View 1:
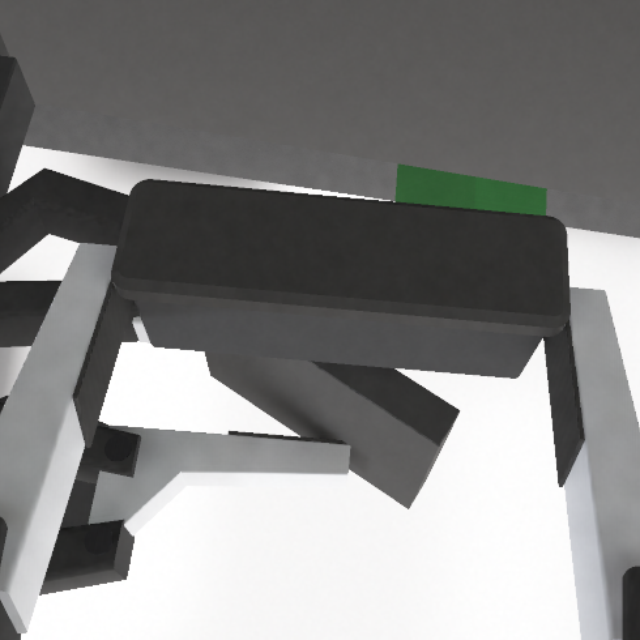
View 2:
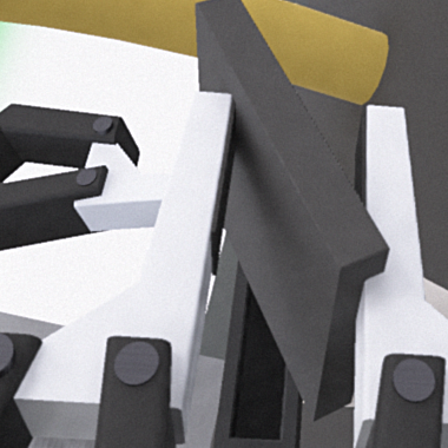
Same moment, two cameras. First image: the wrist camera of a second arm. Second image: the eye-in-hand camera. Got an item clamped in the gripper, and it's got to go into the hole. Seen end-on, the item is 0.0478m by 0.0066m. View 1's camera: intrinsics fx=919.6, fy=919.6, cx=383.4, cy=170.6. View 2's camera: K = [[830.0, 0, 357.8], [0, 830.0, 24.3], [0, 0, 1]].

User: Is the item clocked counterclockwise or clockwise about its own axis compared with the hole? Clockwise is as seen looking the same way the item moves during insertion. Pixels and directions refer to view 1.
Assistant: Counterclockwise

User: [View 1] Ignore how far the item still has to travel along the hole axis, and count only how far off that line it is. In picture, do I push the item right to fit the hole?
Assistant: Yes

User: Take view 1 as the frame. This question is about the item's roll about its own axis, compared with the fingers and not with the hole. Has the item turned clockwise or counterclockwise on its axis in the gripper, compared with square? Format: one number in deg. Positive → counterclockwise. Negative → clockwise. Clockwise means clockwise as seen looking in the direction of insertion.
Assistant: 29

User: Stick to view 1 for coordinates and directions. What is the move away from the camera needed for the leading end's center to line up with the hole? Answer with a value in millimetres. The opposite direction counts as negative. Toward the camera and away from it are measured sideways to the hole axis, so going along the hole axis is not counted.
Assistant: -0.1

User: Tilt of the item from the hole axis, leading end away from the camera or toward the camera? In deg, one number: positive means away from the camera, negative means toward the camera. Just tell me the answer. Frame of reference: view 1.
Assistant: 0
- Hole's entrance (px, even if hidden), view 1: (340, 322)
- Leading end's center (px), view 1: (320, 344)
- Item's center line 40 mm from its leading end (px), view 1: (316, 418)
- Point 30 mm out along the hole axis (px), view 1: (333, 386)
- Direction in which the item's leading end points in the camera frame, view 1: [0.08, -0.52, -0.85]
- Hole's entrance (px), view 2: (269, 296)
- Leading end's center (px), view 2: (270, 283)
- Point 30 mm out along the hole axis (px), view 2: (275, 203)
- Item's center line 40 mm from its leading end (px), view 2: (279, 139)
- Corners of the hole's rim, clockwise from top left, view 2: (261, 182), (300, 185), (280, 439), (230, 436)
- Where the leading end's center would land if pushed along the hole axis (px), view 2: (268, 310)
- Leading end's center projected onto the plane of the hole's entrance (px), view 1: (321, 320)
